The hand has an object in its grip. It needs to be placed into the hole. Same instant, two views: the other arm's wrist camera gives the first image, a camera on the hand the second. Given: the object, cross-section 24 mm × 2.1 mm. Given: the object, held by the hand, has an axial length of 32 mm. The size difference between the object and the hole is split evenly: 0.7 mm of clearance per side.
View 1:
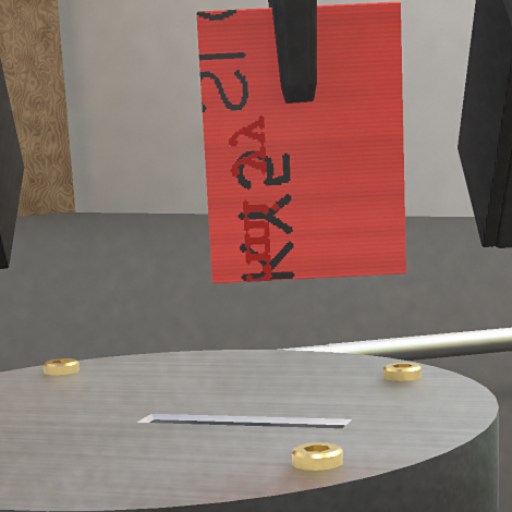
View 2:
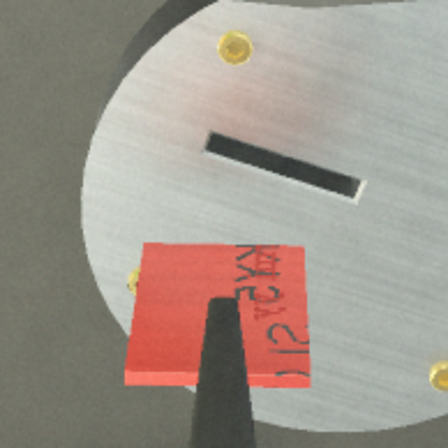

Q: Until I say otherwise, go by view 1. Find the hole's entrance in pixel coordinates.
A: (242, 420)
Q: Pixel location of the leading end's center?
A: (308, 278)
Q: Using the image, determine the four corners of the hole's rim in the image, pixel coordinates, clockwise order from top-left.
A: (142, 421), (153, 414), (345, 420), (338, 427)
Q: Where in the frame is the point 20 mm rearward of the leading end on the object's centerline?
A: (302, 112)
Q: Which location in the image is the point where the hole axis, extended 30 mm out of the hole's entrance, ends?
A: (229, 172)
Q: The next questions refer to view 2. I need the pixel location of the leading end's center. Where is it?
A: (223, 249)
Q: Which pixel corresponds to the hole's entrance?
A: (283, 167)
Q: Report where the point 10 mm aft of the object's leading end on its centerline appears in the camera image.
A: (221, 286)
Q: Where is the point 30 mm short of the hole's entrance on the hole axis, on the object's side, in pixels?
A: (286, 269)
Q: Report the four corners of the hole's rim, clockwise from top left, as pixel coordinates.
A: (212, 134), (362, 183), (354, 200), (205, 152)
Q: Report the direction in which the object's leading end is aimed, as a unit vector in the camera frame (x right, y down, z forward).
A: [0.03, -0.40, 0.92]
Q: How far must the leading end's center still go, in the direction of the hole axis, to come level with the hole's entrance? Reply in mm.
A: 16.6 mm
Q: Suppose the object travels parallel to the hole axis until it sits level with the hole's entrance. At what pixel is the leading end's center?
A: (226, 195)
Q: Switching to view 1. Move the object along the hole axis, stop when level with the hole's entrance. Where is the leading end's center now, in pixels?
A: (314, 407)
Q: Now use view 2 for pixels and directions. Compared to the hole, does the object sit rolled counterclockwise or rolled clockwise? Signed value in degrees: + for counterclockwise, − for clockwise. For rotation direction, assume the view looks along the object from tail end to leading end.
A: 19
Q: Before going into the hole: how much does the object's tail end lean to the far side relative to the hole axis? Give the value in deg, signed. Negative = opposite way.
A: 0
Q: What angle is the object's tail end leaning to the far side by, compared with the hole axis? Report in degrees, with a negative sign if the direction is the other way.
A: 0
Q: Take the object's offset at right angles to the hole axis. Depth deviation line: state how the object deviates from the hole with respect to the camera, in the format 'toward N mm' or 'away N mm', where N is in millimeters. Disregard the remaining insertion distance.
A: away 5.1 mm
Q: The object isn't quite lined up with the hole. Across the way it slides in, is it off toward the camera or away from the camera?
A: away
